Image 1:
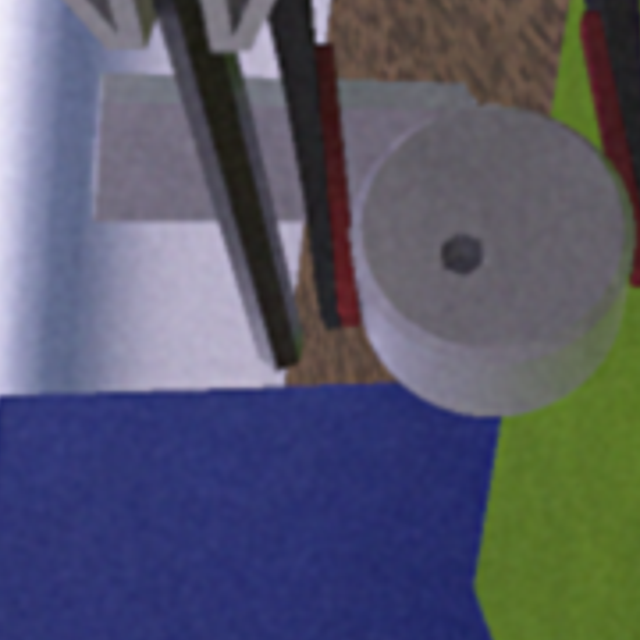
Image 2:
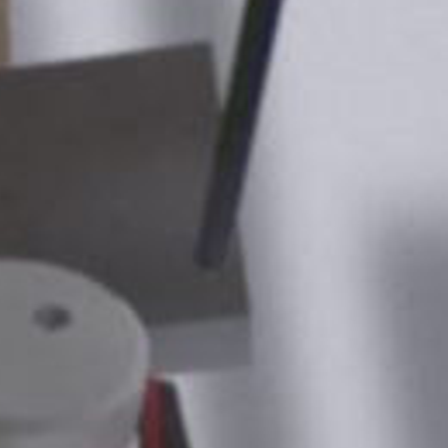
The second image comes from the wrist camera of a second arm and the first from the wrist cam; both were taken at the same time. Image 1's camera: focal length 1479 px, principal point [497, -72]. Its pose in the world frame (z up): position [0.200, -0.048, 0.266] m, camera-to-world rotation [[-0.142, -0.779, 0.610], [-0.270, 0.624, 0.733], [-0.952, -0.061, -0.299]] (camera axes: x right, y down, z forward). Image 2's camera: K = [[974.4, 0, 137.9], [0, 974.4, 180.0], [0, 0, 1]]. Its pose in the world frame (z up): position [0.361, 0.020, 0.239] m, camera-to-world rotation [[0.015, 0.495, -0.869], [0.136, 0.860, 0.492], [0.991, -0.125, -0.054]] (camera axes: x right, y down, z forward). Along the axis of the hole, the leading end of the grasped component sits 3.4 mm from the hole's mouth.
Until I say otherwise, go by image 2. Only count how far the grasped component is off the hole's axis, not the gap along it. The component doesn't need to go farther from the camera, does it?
No, it doesn't.
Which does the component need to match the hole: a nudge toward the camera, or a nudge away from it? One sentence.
It needs a nudge toward the camera.
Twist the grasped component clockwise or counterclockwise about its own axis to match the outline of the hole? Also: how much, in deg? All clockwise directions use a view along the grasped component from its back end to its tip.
15° counterclockwise
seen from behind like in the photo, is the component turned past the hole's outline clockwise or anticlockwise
clockwise
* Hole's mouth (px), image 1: [462, 254]
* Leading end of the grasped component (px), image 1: [282, 350]
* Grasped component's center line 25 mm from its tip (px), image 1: [251, 233]
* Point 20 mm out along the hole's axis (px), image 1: [459, 160]
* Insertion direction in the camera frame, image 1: [-0.01, 0.62, 0.79]
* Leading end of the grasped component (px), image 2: [210, 264]
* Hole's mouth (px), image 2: [52, 317]
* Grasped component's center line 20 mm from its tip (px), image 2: [239, 123]
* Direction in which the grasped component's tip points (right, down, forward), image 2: [-0.13, 0.86, 0.49]
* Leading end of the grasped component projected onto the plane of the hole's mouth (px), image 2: [206, 286]
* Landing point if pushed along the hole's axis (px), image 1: [285, 363]
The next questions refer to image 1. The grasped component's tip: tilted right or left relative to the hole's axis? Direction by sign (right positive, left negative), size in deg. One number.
0
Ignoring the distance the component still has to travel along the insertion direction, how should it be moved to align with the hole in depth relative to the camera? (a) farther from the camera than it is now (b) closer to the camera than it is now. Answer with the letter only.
a
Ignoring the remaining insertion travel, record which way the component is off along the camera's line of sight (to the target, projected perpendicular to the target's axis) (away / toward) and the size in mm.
Toward, 8.6 mm
